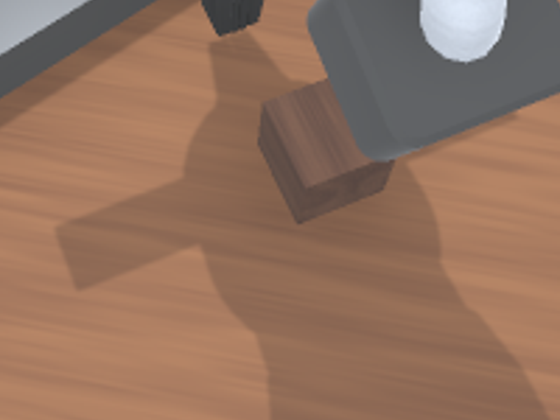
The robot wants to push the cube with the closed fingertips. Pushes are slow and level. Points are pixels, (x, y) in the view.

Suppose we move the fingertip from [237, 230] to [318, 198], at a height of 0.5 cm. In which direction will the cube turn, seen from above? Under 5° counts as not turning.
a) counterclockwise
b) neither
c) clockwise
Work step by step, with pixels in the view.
In the view, it goes mostly right.
The center of mass is at [324, 147]. Projected to the push's height, it's at [321, 159].
The push's line passes below the center of mass.
Pushing right, below the center of mass, turns it counterclockwise.
Answer: a
